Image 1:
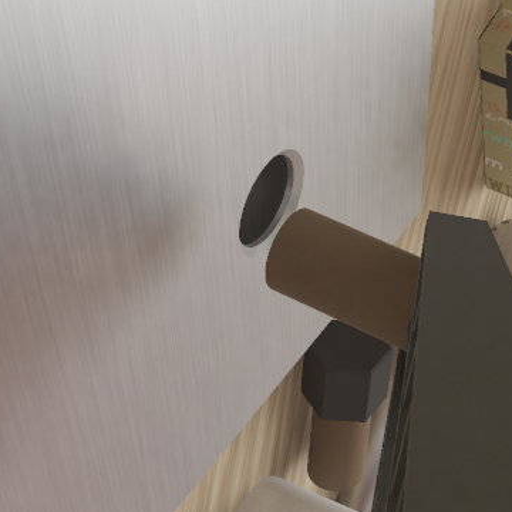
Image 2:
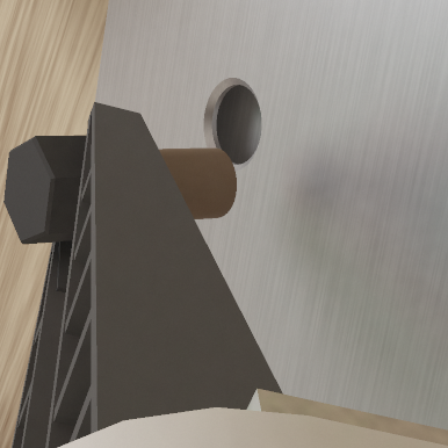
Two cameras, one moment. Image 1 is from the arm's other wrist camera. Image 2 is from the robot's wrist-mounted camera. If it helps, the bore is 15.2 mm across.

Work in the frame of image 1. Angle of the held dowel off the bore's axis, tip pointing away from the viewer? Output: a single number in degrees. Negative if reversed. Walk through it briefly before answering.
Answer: If it were straight, the held dowel would be seen about 67° from end-on
It's seen about 66° from end-on
Its back end leans 67 - 66 = 1° toward the viewer, so its tip points away from the viewer
Final answer: 1
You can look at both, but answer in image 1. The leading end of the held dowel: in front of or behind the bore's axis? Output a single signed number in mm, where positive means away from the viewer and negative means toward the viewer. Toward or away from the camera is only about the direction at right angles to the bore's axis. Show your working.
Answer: Image 1: tip at (290, 249), bore at (272, 203)
Image 2: tip at (214, 182), bore at (231, 124)
Let g be the gap along the axis, d the offset away from image 1's camera, and s the offset downward in image 1
s ≈ 5.0 mm
In image 1 it looks 4.7 mm out along the axis: 0.91 g + 0.42 d - 0.01 s = 4.7
In image 2 it looks 10.2 mm across the axis (down is positive): -0.9 d - 0.43 s = 10.2
Solving: g = 11.6 mm, d = -13.7 mm
Final answer: -13.7
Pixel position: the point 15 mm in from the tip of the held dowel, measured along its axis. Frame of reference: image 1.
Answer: (383, 290)
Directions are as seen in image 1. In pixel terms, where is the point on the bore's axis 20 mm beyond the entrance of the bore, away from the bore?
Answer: (386, 253)
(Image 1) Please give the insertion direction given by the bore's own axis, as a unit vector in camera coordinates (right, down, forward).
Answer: [-0.88, -0.38, 0.29]
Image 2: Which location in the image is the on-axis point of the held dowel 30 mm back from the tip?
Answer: (65, 189)
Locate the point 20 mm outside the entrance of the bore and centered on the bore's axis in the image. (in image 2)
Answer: (142, 123)
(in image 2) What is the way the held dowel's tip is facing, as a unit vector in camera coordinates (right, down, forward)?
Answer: [0.86, -0.01, 0.52]
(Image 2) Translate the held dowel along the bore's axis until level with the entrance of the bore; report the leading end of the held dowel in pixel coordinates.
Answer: (266, 181)
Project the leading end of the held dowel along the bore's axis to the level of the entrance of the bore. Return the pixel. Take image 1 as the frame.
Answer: (221, 218)
